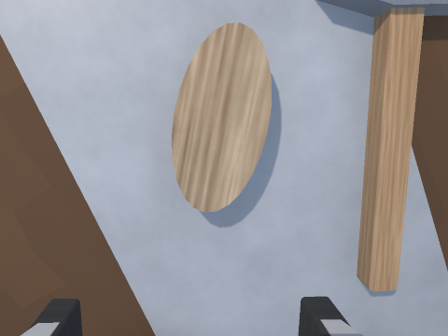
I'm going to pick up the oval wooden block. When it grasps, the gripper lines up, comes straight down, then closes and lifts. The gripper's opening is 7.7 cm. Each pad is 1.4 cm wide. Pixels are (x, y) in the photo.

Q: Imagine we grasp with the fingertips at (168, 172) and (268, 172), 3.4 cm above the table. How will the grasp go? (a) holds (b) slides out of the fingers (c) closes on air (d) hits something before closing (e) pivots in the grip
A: c
